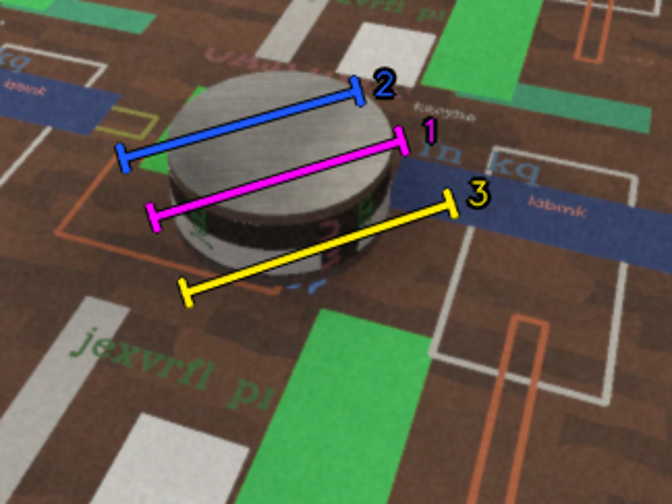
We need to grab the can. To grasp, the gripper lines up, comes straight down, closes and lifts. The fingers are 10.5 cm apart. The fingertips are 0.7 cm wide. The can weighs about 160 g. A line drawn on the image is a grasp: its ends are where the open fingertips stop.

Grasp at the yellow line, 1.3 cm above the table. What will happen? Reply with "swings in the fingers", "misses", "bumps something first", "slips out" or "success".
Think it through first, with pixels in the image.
Open fingertips: [185, 292] and [450, 203]
Way in: clear.
The fingers overlap it by 2.2 cm from their tips.
They meet a corner or a slope.
That's too steep for friction to hold.
Answer: slips out
